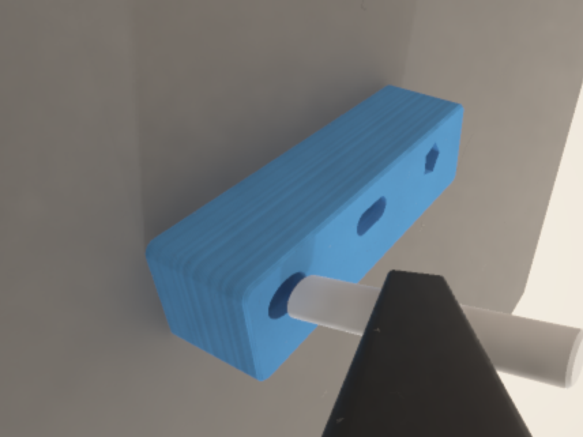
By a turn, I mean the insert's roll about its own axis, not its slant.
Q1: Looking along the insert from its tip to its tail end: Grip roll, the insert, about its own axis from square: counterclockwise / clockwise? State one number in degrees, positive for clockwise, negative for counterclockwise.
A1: 17
